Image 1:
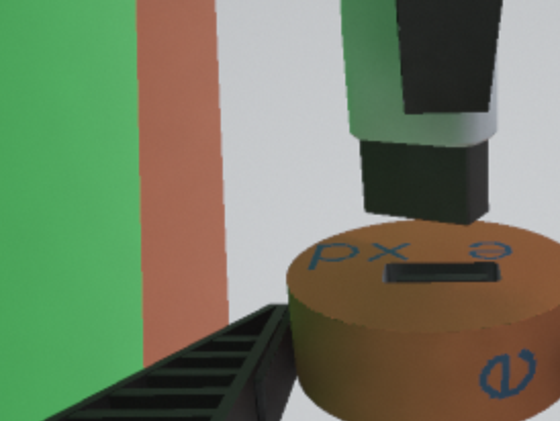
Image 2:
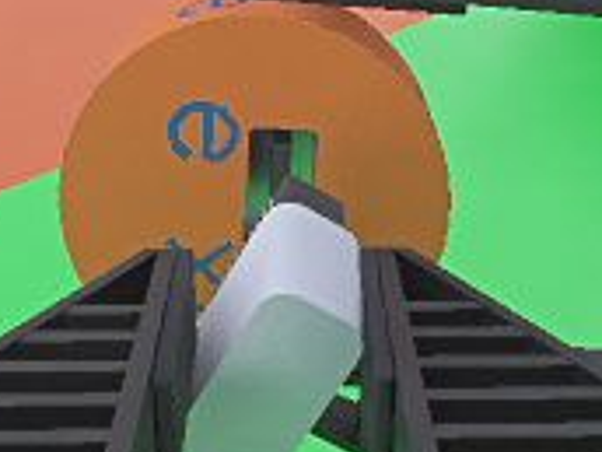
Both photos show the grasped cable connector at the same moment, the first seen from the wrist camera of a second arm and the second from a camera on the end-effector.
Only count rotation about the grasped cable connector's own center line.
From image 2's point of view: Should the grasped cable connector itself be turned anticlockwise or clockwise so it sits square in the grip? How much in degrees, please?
31.0 degrees anticlockwise
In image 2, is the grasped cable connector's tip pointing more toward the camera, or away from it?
away
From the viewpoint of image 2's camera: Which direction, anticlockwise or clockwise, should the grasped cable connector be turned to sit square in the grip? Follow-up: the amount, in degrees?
31.0 degrees anticlockwise
